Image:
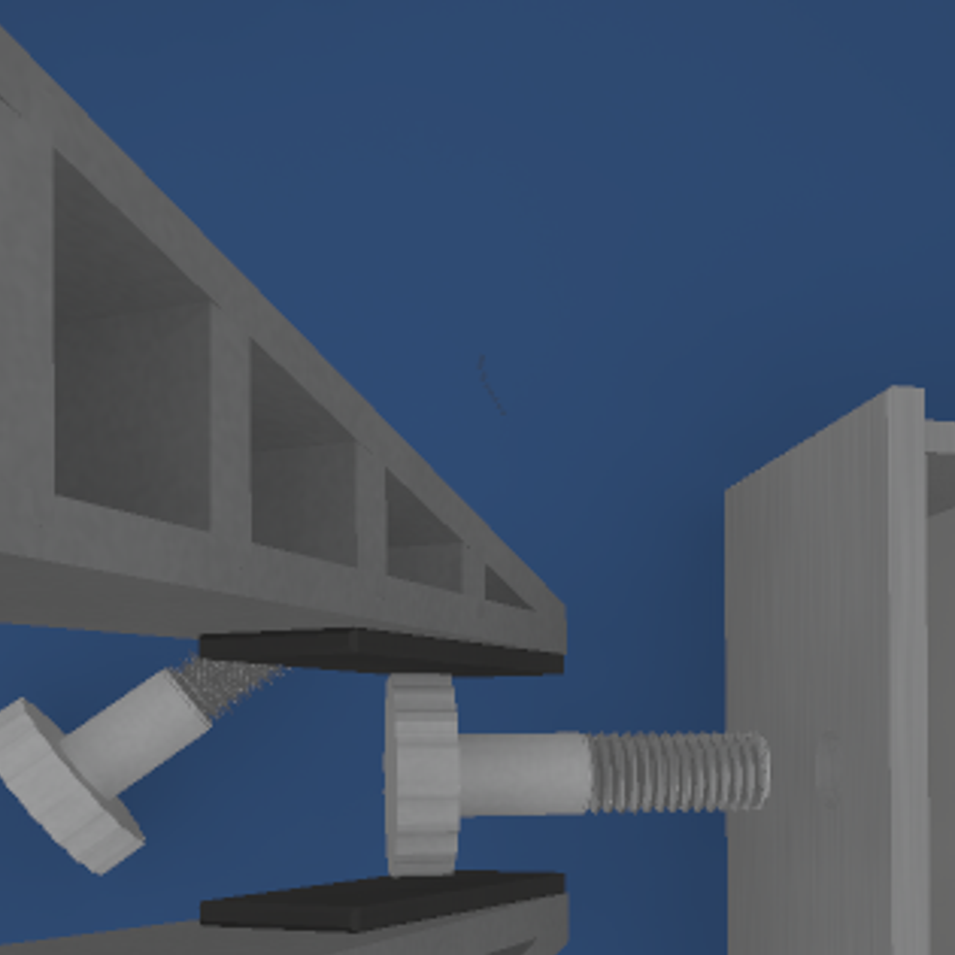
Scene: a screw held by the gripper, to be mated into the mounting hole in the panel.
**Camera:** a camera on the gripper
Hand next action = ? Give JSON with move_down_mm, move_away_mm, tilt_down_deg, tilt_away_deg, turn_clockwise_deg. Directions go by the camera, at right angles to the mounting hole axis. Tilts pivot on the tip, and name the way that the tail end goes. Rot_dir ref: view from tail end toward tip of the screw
{"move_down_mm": 0.0, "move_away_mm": 0.0, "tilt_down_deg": 0, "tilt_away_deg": 0, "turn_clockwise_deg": 0}
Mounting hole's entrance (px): (829, 770)
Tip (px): (759, 771)
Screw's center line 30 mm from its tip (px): (452, 774)
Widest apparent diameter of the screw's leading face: 77 px
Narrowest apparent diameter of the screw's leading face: 24 px
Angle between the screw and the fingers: 51°
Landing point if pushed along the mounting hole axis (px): (829, 770)
